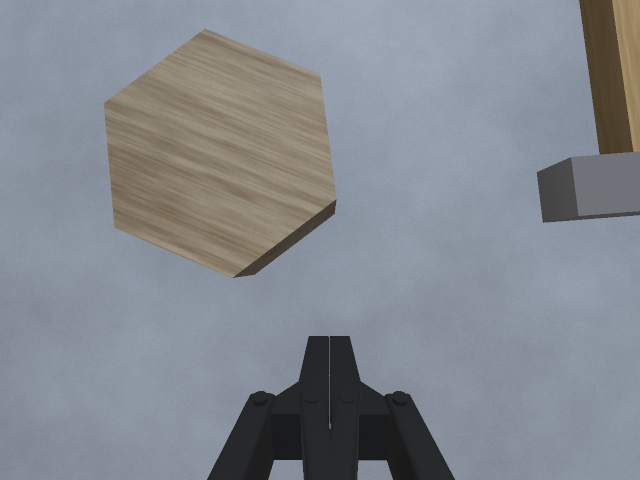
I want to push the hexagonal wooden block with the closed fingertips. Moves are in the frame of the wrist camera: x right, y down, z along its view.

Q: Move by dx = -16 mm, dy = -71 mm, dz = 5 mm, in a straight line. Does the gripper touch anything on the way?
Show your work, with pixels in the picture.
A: Path of the gripper's tip: (329, 354) to (290, 177)
Height above the table: 7 mm to 7 mm
After 37 mm, a finger hits the hexagonal wooden block at (289, 243).
Answer: Yes

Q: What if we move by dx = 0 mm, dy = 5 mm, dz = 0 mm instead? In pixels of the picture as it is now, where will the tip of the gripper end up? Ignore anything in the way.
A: (329, 366)
